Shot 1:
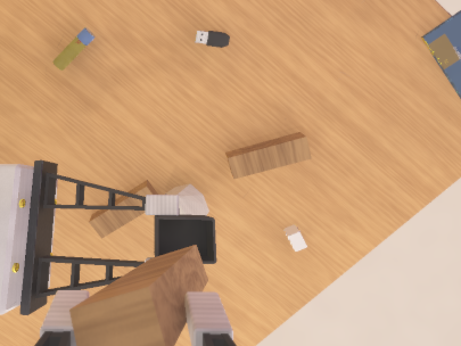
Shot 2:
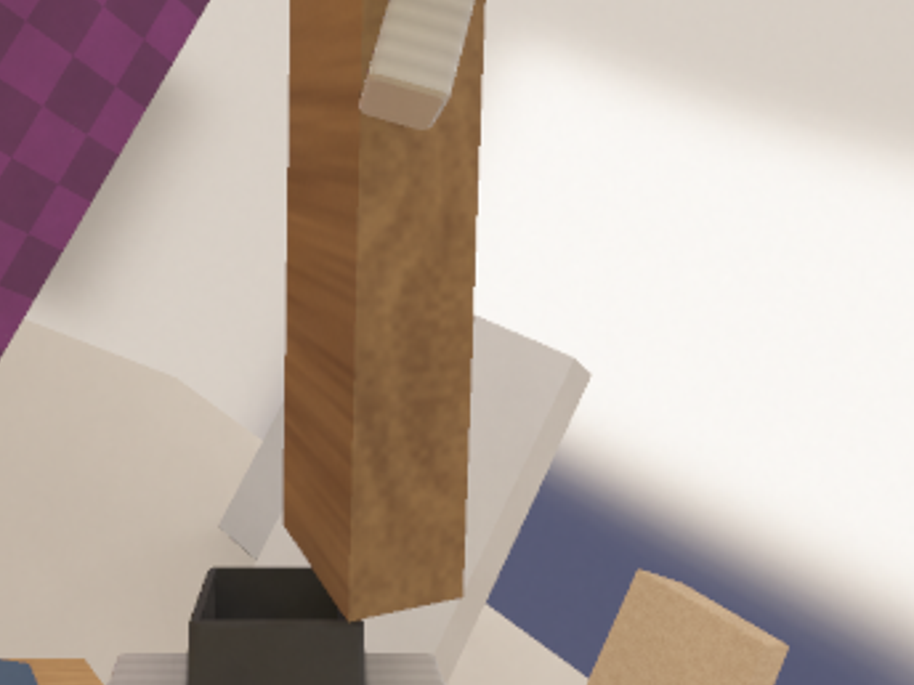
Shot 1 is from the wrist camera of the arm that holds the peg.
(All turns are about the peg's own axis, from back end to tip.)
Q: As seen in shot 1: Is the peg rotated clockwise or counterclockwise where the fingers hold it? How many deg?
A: 19 deg counterclockwise
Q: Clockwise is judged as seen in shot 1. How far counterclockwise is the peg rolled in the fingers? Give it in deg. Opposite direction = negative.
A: 19
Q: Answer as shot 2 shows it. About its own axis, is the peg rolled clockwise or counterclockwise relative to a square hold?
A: counterclockwise
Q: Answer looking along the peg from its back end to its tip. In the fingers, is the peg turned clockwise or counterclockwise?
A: counterclockwise
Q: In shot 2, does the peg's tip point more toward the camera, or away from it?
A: away
